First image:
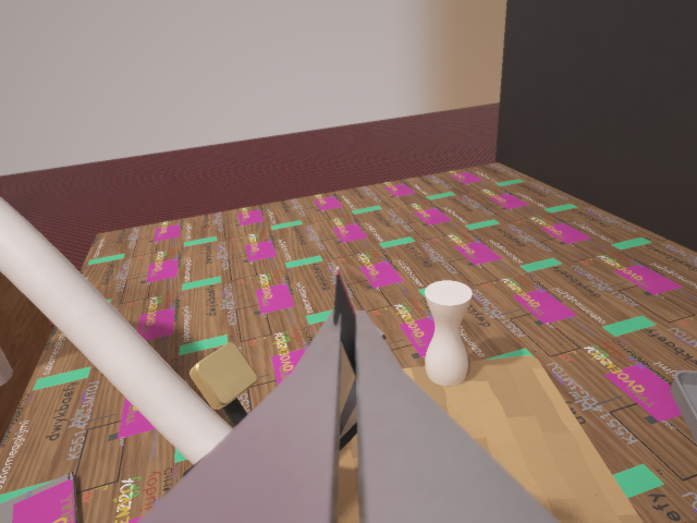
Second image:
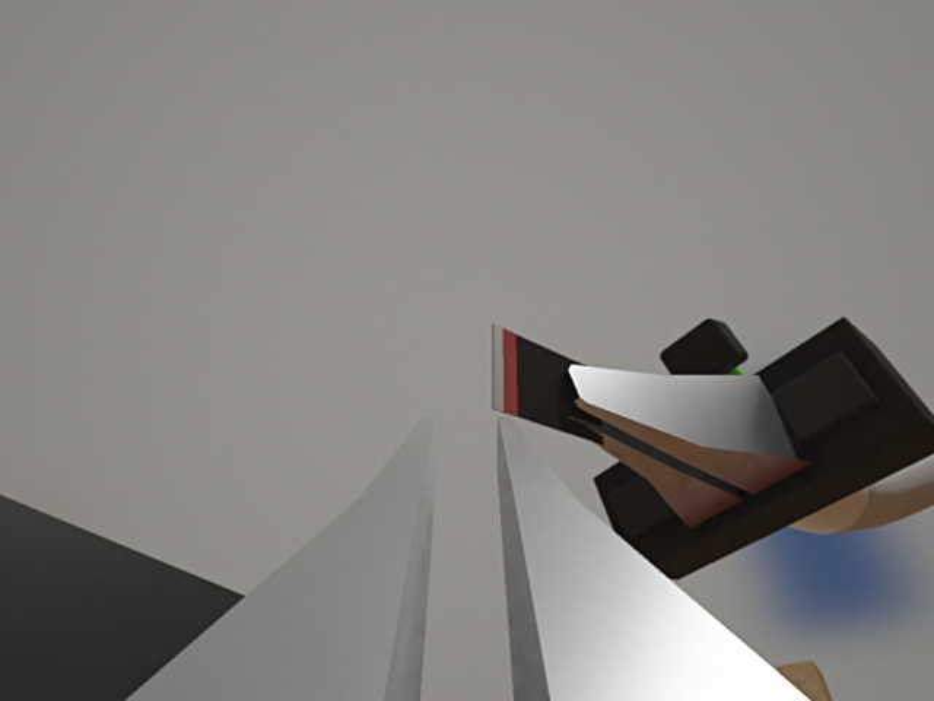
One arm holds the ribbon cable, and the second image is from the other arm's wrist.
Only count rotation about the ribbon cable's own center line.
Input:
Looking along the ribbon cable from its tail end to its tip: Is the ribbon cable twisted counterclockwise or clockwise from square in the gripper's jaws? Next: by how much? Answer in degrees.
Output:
counterclockwise, 20°
